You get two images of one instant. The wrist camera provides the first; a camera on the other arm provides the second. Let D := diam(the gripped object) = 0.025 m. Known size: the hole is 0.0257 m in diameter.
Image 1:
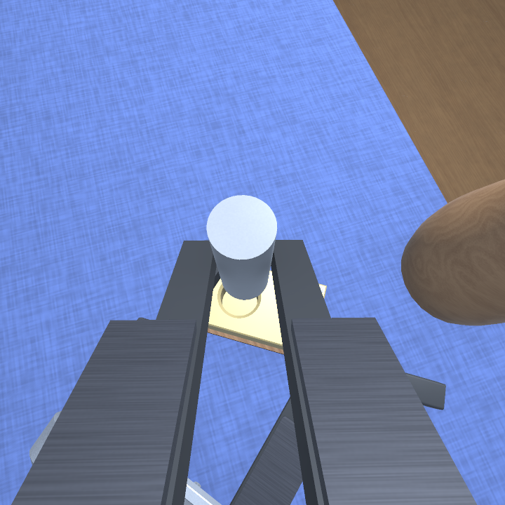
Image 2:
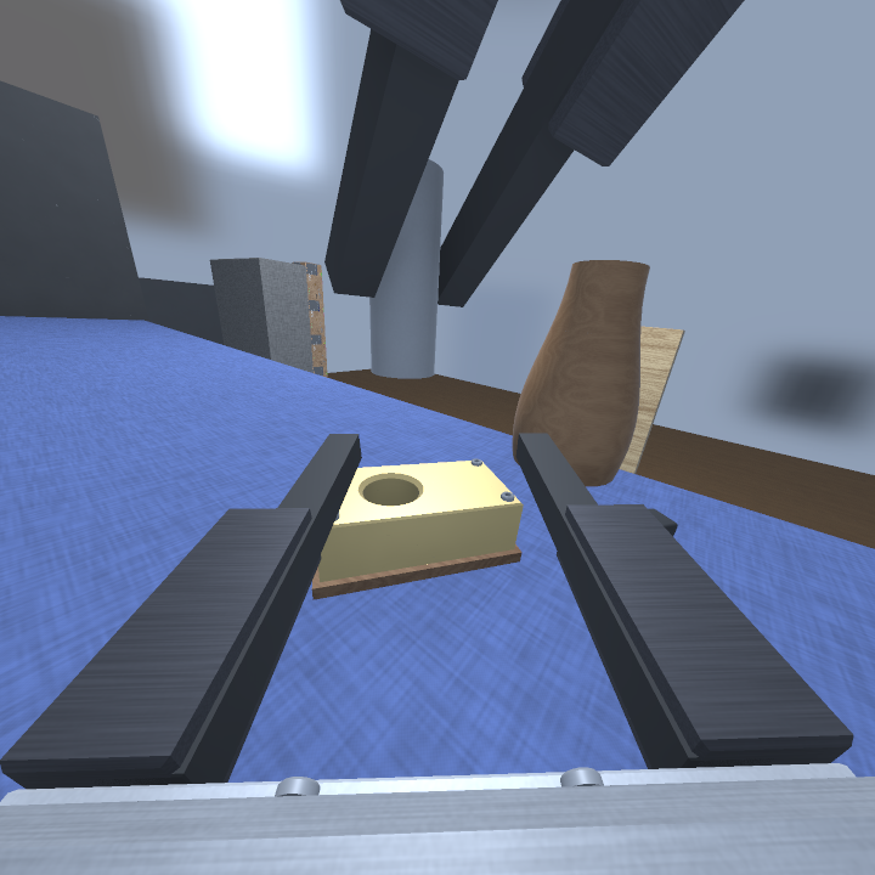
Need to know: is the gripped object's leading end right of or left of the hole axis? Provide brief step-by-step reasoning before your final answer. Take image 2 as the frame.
Lower end at x=403, y=372, hole at x=391, y=487
Gap along the axis ≈ 52.9 mm
Pushed straight in, it lands at x=399, y=486
Its miss has a component of 7.8 px right
Scale that way ≈ 2.19 px/mm
Offset = 7.8 / 2.19 = 3.6 mm
Answer: right
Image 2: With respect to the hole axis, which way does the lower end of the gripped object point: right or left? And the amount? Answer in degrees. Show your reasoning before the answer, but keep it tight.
Lower end at x=403, y=372
50 mm back along its center line: x=404, y=226
If it were straight, that would be at x=408, y=226
The difference has a component of 3.3 px left
At about 2.95 px/mm, that's 3.3 / 2.95 = 1.1 mm
Its top leans asin(1.1 / 50) = 1° that way, so its lower end points right
Answer: 1° right
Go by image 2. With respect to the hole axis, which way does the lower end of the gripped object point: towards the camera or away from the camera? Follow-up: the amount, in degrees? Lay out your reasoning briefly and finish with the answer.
If it were straight, the gripped object would be seen about 80° from end-on
It's seen about 80° from end-on
Its top leans 80 - 80 = 0°
Answer: 0°
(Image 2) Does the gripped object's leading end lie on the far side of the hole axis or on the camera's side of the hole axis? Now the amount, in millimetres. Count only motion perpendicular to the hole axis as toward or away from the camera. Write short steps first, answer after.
Lower end at x=403, y=372, hole at x=391, y=487
Gap along the axis ≈ 52.9 mm
Pushed straight in, it lands at x=399, y=486
Its miss has a component of 1.1 px away from the camera
Scale that way ≈ 1.1 px/mm
Offset = 1.1 / 1.1 = 1.0 mm
Answer: 1.0 mm to the far side
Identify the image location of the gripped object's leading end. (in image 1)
x=244, y=276
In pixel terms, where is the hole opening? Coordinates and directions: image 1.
x=239, y=296
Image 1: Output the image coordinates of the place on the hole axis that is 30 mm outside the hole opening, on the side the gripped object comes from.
x=238, y=285
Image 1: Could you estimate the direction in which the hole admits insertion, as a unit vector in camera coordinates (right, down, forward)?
[-0.02, 0.33, 0.95]
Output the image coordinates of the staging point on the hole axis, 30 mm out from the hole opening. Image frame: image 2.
x=393, y=426
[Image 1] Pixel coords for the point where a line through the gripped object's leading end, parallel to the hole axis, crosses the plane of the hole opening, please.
x=244, y=297
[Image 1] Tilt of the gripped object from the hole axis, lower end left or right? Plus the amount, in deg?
1° right
